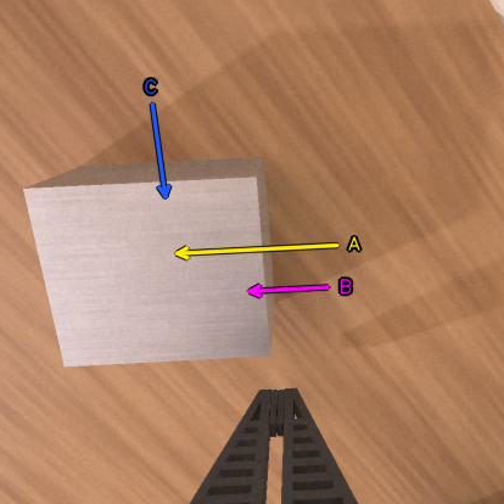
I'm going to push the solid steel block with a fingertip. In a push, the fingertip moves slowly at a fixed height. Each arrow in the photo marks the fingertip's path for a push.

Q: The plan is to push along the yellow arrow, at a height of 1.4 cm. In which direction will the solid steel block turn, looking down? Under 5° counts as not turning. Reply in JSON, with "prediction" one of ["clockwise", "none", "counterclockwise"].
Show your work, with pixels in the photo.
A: The push goes from (337, 245) to (177, 253).
In the photo, it goes mostly left.
The center of mass is at (170, 255).
The push's line passes through the center of mass.
Pushing left, through the center of mass, slides it with almost no turn.
Answer: {"prediction": "none"}
